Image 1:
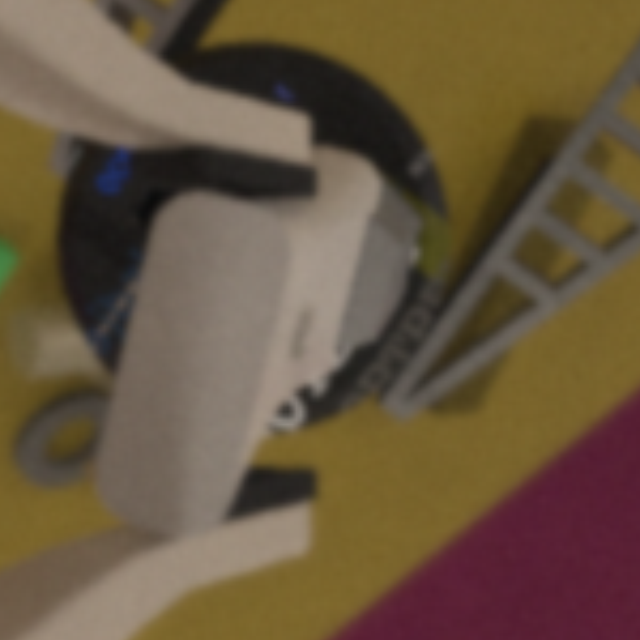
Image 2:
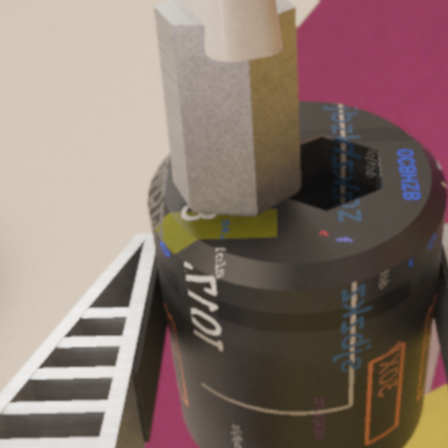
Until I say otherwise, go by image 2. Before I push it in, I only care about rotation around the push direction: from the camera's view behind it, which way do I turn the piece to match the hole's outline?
Clockwise

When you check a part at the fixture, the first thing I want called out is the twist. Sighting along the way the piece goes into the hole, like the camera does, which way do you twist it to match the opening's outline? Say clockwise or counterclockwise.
clockwise

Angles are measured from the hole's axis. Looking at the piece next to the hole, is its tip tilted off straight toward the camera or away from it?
Its tip is tilted off toward the camera.

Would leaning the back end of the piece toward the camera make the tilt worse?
No

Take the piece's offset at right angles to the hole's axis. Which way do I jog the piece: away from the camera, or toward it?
away

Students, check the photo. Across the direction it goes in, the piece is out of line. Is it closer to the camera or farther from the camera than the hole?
Closer

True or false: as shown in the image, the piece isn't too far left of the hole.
False

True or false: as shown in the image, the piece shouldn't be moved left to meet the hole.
True

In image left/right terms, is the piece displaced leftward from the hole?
Yes
